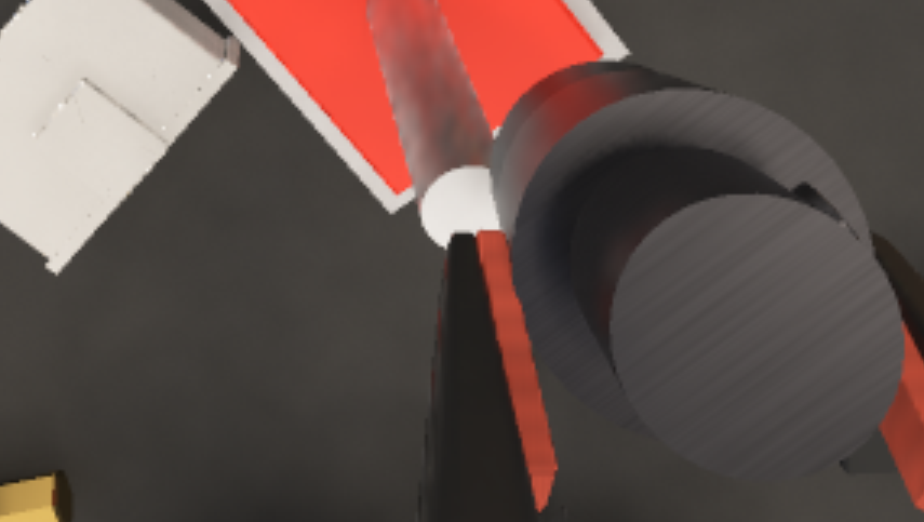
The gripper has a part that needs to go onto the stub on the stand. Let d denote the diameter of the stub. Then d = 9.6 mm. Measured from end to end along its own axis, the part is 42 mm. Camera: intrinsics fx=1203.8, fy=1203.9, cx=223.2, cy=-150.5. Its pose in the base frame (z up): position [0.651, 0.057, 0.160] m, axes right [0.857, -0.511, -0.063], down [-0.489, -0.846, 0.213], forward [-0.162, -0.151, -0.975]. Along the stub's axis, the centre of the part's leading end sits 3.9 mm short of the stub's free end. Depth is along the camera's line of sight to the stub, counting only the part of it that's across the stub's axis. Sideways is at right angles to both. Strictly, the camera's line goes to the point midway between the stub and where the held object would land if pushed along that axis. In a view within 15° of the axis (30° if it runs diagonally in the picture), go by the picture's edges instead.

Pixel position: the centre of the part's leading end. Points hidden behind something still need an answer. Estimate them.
(609, 177)

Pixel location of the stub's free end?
(470, 210)

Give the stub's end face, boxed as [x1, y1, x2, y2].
[421, 166, 520, 252]

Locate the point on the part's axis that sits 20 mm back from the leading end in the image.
(662, 235)

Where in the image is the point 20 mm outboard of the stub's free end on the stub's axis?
(519, 353)

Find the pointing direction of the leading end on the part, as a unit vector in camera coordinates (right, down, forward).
[0.12, 0.05, 0.99]

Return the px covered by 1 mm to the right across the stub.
10.4

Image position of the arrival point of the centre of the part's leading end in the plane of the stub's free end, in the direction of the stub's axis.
(596, 155)

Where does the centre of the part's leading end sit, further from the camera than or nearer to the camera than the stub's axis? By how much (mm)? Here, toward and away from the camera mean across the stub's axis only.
nearer, 0.6 mm

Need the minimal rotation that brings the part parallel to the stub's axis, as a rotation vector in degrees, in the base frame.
[20, -4, -1]

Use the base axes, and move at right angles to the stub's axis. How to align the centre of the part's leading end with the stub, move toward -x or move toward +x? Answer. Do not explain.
-x

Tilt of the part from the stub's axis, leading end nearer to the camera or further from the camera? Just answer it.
further

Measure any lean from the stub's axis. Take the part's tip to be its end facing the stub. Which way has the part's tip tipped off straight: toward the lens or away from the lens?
Away from the lens, by 20.8°.

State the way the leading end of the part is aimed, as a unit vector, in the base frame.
[-0.09, -0.25, -0.96]

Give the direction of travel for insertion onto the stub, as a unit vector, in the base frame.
[-0.01, 0.10, -0.99]

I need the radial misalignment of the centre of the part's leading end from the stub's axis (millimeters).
13.1 mm
